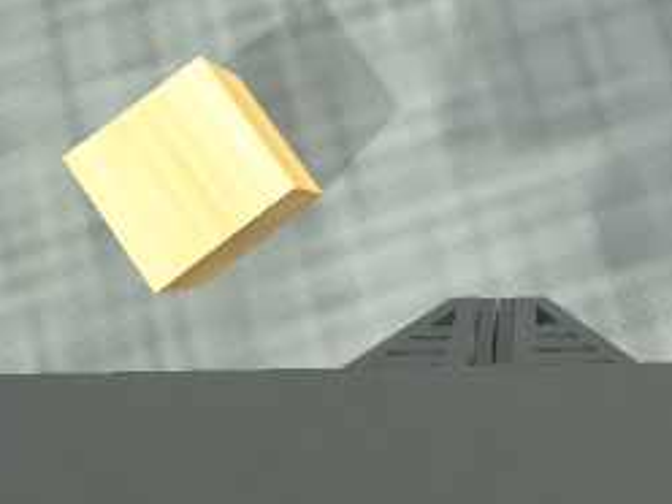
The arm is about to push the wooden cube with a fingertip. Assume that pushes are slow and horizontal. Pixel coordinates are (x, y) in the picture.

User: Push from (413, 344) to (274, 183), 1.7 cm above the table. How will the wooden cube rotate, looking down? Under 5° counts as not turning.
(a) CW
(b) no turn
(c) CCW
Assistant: c
